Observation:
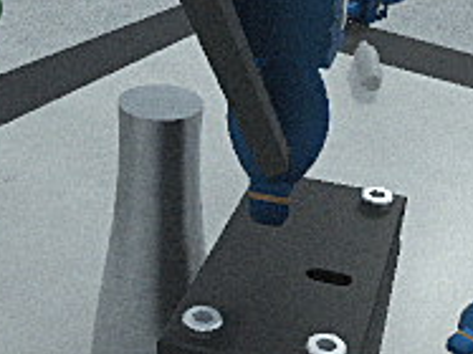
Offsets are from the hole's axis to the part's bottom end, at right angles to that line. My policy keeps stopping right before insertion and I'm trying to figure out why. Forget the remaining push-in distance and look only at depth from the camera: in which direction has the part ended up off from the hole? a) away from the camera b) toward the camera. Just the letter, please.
a
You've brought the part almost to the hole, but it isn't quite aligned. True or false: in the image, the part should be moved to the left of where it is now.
False
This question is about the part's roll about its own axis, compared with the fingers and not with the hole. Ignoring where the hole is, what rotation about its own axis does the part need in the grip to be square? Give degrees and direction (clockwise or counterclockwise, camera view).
13° counterclockwise
